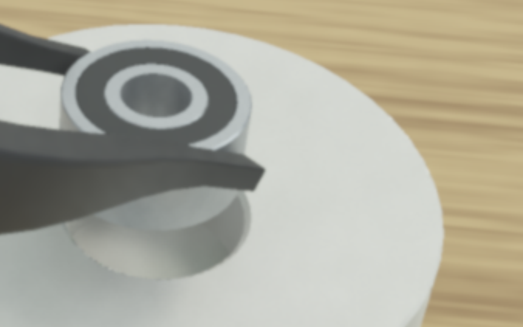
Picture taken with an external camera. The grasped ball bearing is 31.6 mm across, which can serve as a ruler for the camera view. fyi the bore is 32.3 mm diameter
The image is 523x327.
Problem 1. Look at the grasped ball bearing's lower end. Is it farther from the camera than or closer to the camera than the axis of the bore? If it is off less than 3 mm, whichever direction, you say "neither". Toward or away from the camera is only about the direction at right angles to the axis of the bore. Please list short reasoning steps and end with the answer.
Bottom at (149, 167), bore at (154, 208)
Gap along the axis ≈ 11.8 mm
Pushed straight in, it lands at (144, 216)
Its miss has a component of 9.1 px closer to the camera
Scale that way ≈ 3.94 px/mm
Offset = 9.1 / 3.94 = 2.3 mm
Final answer: neither
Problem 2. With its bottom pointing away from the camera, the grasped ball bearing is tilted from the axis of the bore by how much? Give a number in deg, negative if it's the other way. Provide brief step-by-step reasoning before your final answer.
If it were straight, the grasped ball bearing would be seen about 48° from end-on
It's seen about 50° from end-on
Its back end leans 50 - 48 = 2° farther from the camera, so its bottom points closer to the camera
Final answer: -2
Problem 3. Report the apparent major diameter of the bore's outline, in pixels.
182
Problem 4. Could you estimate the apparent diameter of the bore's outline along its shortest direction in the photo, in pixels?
126
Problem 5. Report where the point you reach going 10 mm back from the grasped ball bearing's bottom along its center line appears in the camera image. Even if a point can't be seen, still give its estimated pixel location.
(153, 121)
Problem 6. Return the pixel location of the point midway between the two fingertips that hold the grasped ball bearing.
(171, 117)
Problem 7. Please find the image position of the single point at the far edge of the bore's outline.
(161, 148)
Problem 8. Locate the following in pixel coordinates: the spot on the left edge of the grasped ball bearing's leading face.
(57, 157)
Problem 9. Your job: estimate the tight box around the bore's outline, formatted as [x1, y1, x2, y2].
[64, 148, 245, 274]
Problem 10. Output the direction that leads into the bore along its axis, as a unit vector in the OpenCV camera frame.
[-0.05, 0.74, 0.67]
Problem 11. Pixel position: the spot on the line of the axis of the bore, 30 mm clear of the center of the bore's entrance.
(169, 77)
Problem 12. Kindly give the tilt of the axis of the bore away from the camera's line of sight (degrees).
46
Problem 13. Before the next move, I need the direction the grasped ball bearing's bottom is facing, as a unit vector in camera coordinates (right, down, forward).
[-0.04, 0.76, 0.65]
